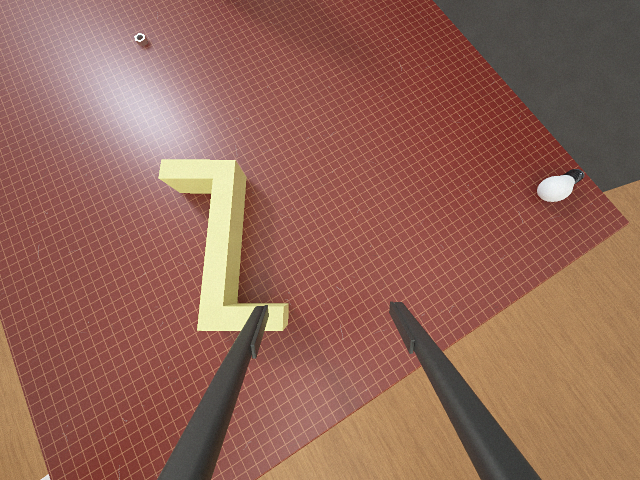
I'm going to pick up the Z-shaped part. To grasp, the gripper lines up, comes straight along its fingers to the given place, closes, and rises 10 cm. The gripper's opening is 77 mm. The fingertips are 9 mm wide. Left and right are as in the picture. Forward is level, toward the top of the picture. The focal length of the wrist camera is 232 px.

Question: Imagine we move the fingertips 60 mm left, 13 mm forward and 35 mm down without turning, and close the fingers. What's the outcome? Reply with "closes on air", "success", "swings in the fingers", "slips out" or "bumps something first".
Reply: success

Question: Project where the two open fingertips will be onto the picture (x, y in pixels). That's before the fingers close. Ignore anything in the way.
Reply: (203, 288) and (300, 285)

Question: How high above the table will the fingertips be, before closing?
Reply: 8 mm
